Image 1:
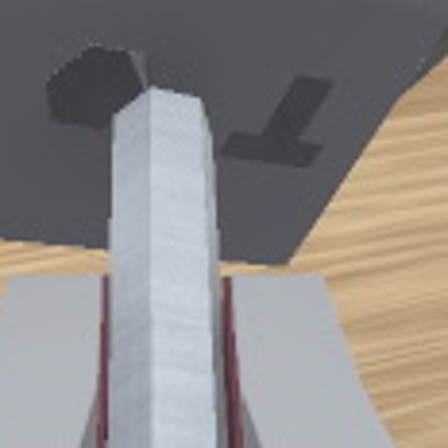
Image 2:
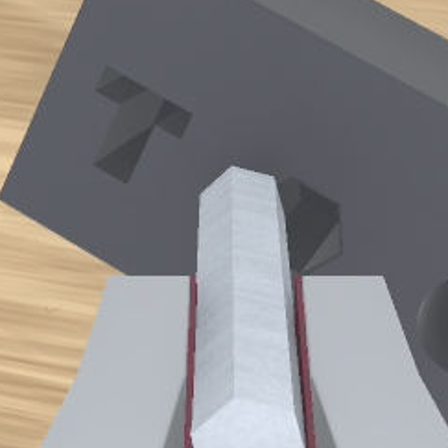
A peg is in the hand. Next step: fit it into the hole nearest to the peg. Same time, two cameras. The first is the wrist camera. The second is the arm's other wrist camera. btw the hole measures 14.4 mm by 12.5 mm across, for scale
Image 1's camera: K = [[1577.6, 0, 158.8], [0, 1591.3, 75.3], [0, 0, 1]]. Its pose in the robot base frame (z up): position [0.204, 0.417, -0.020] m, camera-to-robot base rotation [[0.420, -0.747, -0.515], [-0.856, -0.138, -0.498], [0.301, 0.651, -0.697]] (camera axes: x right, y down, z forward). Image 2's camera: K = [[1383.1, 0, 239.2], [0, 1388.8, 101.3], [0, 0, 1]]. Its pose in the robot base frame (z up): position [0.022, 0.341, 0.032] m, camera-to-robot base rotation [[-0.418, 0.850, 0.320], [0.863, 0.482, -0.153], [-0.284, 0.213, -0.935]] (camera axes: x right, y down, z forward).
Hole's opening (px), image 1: (99, 91)
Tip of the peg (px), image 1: (163, 127)
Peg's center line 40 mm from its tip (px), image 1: (166, 367)
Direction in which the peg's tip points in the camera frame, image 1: [-0.01, -0.59, 0.81]
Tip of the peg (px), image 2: (242, 205)
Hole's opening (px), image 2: (296, 228)
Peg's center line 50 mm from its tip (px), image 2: (247, 390)
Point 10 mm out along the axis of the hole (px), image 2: (278, 249)
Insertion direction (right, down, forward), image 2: [0.28, -0.21, 0.93]
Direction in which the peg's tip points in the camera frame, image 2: [-0.01, -0.34, 0.94]
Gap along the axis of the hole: 0.43 cm
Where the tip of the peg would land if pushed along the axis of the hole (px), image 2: (250, 197)
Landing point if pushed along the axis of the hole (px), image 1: (152, 104)
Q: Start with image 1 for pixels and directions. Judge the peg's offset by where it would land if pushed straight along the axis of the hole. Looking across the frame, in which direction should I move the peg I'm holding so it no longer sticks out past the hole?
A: To the left.
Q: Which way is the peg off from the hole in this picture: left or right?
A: right
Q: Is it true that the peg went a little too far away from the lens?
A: Yes
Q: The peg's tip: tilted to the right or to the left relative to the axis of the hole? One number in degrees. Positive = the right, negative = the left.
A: 14
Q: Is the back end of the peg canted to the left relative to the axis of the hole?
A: Yes
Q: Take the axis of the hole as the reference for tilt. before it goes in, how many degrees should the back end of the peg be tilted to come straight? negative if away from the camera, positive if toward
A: -12°
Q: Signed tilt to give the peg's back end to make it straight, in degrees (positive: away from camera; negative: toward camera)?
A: +12°
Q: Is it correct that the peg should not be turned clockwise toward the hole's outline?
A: No
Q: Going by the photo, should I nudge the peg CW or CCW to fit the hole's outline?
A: Nudge it 9° CW.
